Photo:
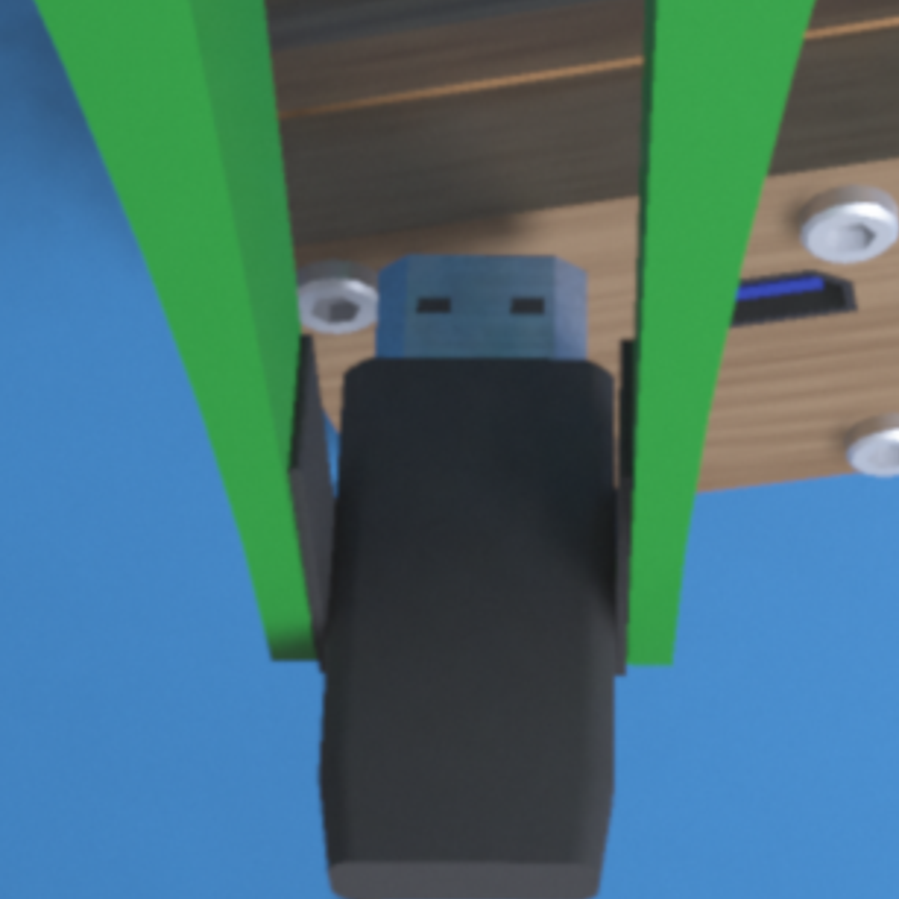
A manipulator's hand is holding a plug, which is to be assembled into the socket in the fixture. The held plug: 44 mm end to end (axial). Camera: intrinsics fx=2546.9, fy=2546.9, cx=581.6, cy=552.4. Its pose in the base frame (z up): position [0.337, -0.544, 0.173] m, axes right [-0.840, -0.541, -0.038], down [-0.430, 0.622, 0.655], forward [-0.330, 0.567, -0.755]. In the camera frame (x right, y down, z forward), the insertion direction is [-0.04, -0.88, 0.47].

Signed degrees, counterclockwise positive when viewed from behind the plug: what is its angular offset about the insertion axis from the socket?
-11

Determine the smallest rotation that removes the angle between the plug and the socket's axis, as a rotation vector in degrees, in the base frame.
[1, -2, 1]

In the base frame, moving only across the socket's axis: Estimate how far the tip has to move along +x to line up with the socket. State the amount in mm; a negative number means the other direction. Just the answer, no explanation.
-21.8

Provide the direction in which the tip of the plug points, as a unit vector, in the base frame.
[0.21, -0.28, -0.94]

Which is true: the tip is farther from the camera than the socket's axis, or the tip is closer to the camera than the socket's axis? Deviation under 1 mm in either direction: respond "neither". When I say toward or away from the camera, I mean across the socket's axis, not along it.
closer

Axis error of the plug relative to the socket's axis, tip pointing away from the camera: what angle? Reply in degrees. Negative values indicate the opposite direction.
1

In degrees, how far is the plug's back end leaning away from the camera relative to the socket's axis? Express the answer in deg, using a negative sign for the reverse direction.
-1
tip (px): (483, 271)
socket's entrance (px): (746, 302)
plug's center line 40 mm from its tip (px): (466, 822)
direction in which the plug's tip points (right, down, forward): [0.01, -0.88, 0.48]
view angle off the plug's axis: 55°
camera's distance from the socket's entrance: 18.7 cm
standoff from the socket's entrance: 5.2 mm
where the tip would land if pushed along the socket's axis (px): (481, 208)
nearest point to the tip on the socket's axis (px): (750, 363)
